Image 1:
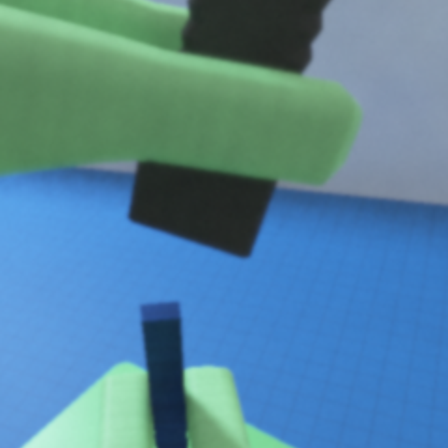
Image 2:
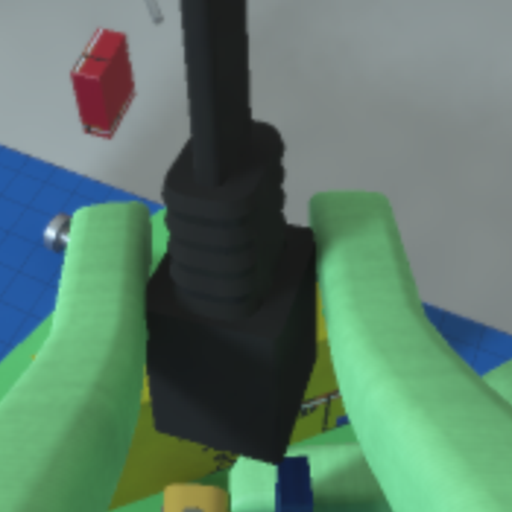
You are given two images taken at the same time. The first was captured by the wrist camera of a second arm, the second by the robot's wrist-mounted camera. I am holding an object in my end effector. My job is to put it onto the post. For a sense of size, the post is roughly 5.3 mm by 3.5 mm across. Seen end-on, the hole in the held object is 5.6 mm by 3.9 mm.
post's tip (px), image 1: (160, 310)
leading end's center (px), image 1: (199, 218)
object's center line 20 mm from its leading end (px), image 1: (245, 50)
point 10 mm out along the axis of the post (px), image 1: (154, 246)
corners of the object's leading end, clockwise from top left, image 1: (158, 181), (265, 215), (248, 262), (124, 221)
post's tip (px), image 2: (295, 480)
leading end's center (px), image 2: (238, 390)
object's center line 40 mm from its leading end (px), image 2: (218, 64)
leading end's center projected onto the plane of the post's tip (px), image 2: (239, 428)
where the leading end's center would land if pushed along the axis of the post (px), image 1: (200, 281)
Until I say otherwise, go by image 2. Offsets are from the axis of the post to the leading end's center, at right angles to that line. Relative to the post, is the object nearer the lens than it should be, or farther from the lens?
Farther
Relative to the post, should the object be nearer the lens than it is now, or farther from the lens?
Nearer
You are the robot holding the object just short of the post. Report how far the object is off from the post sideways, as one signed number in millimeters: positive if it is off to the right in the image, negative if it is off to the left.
-6.3 mm
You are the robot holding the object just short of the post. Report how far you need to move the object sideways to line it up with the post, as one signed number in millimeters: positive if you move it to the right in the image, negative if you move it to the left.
+6.3 mm
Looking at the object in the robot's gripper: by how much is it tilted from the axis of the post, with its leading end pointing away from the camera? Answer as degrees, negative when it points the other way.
-15
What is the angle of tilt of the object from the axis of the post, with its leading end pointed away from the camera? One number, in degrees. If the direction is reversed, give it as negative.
-15
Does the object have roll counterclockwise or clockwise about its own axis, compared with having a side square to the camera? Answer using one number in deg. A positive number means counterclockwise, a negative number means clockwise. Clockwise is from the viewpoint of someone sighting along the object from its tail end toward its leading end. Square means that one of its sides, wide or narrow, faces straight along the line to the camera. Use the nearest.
-21
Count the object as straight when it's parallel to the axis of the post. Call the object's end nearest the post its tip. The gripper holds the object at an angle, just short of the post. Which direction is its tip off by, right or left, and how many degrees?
Right, 2 degrees
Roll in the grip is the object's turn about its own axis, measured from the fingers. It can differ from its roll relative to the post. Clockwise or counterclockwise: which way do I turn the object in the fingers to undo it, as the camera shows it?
counterclockwise
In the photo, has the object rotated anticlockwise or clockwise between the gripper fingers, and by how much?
It has rotated 21° clockwise between the fingers.
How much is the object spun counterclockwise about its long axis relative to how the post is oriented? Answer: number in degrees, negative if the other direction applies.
-21
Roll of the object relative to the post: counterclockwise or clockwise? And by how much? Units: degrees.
clockwise, 21°
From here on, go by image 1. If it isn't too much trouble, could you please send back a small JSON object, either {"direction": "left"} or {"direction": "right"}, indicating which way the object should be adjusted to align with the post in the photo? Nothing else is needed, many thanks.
{"direction": "left"}
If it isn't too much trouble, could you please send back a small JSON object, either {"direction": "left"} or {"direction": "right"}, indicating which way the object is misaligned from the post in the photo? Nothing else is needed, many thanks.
{"direction": "right"}
